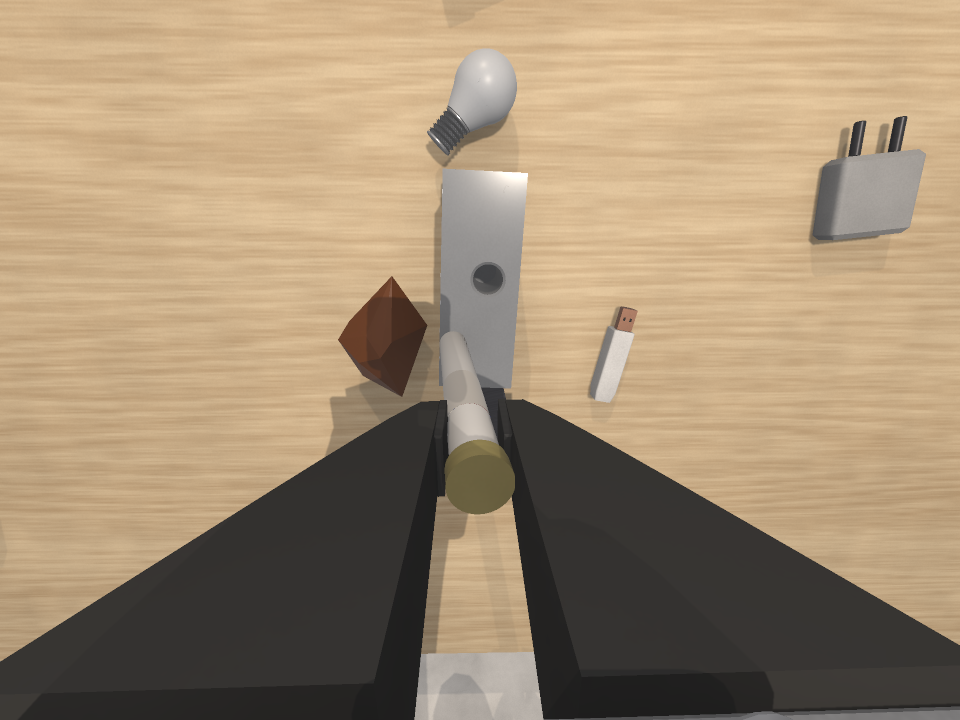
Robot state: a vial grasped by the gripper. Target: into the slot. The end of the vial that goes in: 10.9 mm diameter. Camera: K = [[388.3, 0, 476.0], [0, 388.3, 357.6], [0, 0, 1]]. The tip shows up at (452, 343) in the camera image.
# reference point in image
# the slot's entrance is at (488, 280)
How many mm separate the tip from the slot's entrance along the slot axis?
Unclear when looking along the axis: roughly 0 to 10 mm. A side view would settle it.
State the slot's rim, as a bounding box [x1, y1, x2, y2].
[473, 264, 503, 295]
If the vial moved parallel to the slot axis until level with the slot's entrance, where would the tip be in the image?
(452, 343)
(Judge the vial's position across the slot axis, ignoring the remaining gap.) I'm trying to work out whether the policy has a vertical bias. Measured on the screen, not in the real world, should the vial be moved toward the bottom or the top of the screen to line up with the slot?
Top
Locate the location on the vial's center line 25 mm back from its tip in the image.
(456, 364)
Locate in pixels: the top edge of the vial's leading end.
(452, 331)
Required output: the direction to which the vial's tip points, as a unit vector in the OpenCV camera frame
[-0.11, -0.32, 0.94]
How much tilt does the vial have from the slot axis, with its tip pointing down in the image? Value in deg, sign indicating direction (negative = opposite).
-1
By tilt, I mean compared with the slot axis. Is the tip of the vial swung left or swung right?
It's swung left.
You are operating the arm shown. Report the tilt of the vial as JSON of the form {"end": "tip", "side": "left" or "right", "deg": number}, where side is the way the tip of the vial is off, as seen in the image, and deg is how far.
{"end": "tip", "side": "left", "deg": 5}
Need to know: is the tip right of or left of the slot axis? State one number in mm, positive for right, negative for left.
-14.1
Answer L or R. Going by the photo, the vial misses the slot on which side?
L
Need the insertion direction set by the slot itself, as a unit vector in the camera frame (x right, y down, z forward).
[-0.02, -0.30, 0.95]
